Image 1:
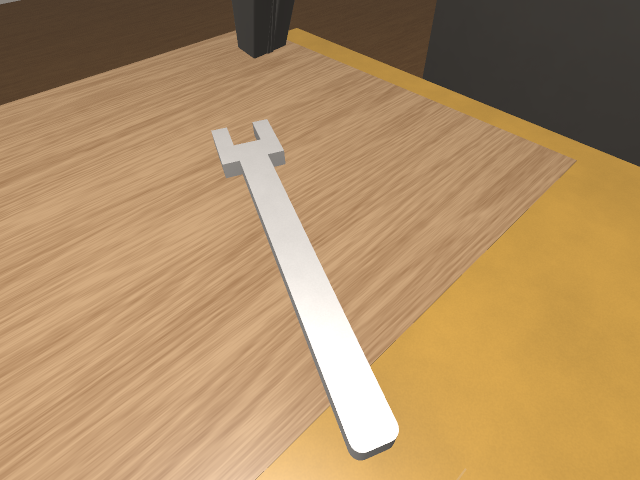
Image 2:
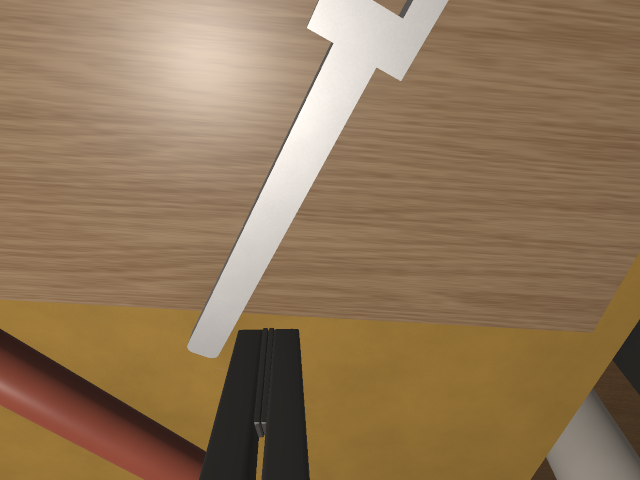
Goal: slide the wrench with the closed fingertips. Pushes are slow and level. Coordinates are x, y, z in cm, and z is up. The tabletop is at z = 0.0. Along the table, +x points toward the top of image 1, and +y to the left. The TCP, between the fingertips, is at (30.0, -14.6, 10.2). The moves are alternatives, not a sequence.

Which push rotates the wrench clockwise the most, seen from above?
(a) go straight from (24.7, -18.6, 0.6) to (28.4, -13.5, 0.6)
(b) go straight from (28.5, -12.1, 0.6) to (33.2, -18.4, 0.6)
(a)

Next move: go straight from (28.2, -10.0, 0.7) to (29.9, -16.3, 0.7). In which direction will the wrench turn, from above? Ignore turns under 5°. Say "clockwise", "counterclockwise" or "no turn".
counterclockwise

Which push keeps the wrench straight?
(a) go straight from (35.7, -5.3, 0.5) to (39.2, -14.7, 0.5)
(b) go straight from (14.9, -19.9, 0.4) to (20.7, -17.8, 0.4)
(b)

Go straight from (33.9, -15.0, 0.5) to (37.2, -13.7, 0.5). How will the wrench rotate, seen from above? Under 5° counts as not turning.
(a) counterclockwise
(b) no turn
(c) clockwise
b

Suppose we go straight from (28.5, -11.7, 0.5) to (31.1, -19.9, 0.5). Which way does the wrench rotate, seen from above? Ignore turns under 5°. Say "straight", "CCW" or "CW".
CCW

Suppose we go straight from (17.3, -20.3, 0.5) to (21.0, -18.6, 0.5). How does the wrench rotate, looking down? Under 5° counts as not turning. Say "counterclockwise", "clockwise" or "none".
none

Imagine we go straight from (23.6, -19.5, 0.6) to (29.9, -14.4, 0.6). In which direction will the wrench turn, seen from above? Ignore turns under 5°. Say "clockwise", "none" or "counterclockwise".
clockwise

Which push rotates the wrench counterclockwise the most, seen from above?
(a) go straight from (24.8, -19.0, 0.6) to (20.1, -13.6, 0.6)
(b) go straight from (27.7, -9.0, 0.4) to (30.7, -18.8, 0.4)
(b)

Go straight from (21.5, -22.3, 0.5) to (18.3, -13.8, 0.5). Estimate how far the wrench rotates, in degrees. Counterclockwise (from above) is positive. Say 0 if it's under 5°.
-22

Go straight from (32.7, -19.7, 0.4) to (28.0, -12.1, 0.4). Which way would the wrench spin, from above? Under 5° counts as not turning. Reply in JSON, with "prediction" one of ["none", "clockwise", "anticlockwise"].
{"prediction": "clockwise"}
